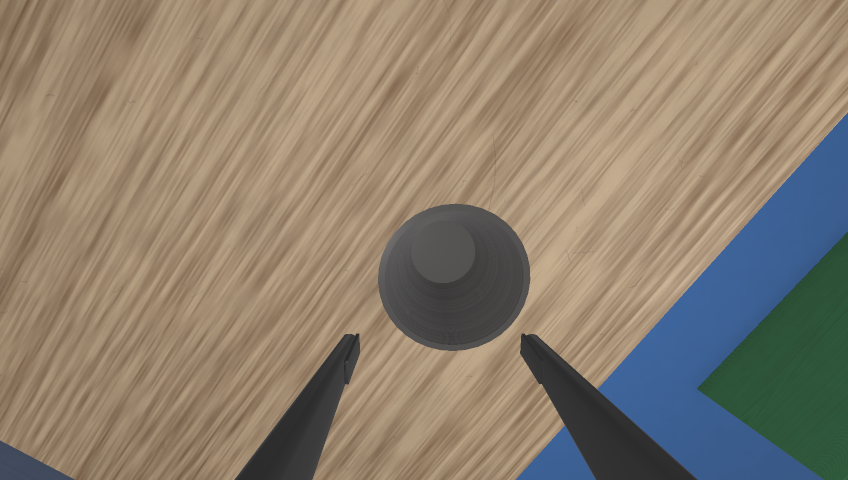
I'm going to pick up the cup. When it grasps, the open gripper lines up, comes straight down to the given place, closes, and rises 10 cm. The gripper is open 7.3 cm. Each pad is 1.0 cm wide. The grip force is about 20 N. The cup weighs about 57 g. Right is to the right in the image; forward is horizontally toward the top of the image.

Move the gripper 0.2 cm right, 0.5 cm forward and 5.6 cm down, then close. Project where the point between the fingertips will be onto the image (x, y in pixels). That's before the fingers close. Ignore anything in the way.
(438, 291)

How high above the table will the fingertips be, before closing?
4.4 cm

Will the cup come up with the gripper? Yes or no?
No

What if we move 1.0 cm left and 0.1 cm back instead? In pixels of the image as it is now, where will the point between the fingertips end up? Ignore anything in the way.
(417, 346)

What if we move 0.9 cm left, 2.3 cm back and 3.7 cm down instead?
(419, 347)

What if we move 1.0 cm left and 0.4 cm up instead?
(418, 348)

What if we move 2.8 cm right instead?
(502, 342)
